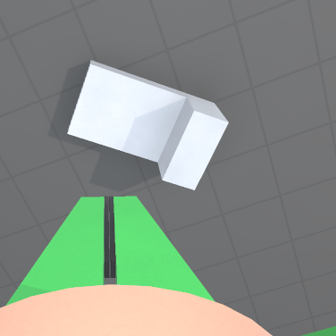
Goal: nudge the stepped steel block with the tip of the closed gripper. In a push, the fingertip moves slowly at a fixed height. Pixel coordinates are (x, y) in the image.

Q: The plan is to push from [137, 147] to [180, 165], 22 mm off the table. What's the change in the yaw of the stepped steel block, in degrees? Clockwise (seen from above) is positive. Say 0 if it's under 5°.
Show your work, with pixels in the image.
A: In the image, it goes mostly right.
The center of mass is at [159, 127]. Projected to the push's height, it's at [160, 132].
The push's line passes below the center of mass.
Pushing right, below the center of mass, turns it counterclockwise.
Answer: -23
